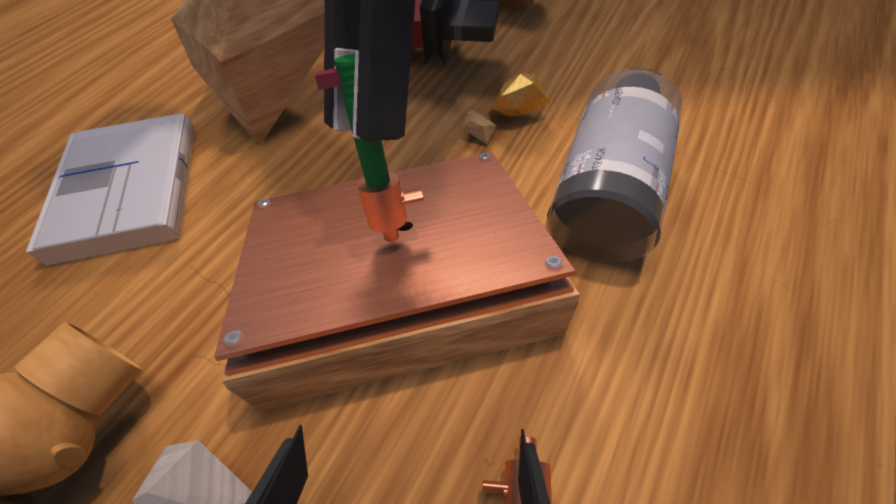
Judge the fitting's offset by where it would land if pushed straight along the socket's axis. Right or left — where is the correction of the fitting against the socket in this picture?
Right
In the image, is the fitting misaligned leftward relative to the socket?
Yes
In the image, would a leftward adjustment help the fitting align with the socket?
No
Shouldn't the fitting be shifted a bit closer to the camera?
No
